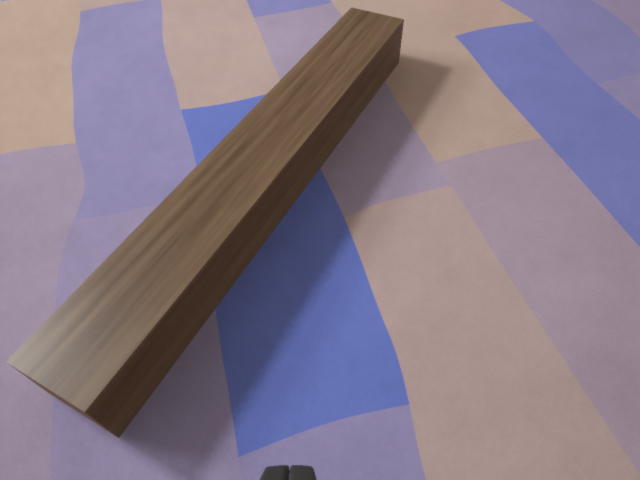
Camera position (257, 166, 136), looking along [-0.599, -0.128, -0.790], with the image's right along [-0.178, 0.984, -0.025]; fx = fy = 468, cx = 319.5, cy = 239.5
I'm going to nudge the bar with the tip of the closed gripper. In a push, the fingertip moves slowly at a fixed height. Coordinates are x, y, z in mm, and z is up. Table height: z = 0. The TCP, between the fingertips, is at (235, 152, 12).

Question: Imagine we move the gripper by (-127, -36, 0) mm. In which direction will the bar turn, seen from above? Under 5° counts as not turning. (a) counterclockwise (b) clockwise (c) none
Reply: c

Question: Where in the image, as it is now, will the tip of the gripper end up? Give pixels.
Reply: (271, 126)
